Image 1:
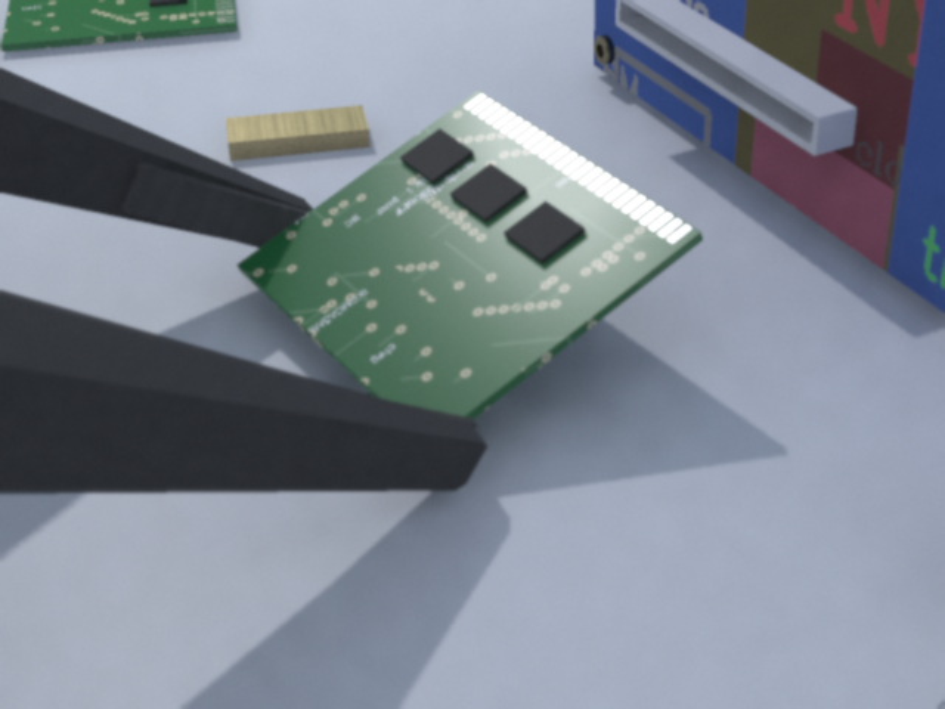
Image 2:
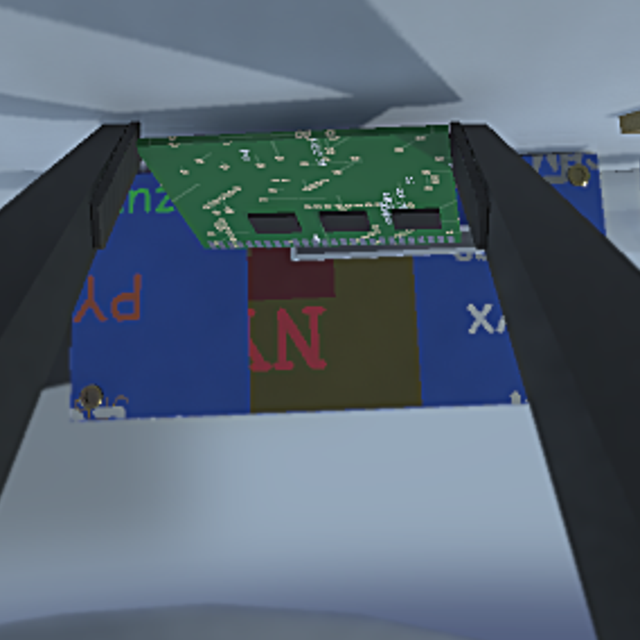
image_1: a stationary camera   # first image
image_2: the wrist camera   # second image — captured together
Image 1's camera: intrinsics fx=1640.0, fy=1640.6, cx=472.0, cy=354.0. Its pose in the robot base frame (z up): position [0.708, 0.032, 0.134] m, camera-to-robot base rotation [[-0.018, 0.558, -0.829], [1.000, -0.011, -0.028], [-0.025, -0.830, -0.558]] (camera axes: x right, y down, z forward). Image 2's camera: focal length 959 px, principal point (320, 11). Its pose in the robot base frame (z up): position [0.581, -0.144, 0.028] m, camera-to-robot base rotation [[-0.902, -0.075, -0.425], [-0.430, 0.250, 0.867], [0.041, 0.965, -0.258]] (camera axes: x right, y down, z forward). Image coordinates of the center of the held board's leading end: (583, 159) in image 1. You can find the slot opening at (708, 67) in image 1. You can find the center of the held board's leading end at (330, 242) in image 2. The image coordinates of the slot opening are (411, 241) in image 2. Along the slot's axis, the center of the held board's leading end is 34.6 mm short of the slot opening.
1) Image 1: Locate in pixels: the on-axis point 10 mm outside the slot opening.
(656, 80)
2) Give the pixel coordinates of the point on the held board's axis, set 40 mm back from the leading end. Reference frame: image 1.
(371, 317)
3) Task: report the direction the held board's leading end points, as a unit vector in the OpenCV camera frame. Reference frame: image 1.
[0.77, -0.59, 0.23]
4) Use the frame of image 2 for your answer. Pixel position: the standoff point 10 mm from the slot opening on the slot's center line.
(413, 240)
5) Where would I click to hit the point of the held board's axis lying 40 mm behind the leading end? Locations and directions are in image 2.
(295, 156)
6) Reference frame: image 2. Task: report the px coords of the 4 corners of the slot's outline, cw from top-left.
(295, 238), (526, 228), (528, 244), (295, 254)
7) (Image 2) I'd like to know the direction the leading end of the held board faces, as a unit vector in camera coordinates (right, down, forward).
[0.16, 0.57, 0.81]
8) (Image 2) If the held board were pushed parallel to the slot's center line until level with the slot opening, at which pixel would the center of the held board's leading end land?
(334, 246)
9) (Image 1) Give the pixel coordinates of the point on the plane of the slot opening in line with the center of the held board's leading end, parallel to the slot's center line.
(775, 108)
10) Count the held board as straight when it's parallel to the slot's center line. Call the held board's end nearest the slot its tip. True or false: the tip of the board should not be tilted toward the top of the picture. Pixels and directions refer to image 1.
True
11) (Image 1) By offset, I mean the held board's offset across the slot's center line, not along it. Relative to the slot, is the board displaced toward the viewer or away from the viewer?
Toward the viewer
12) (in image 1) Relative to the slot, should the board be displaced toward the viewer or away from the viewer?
Away from the viewer
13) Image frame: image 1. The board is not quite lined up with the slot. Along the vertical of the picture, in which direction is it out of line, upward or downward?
Downward
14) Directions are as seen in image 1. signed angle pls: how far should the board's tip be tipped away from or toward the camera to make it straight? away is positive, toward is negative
+5°
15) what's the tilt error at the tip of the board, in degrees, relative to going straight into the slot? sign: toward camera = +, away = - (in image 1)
+5°
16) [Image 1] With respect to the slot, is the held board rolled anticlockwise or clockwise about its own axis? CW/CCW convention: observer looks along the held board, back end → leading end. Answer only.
clockwise
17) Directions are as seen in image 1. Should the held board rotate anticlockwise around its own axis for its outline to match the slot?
yes
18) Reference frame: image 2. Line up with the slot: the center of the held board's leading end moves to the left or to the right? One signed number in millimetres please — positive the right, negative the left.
18.6
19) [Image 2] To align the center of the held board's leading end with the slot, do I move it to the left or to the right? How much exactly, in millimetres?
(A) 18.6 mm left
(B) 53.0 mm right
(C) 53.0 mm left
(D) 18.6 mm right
D
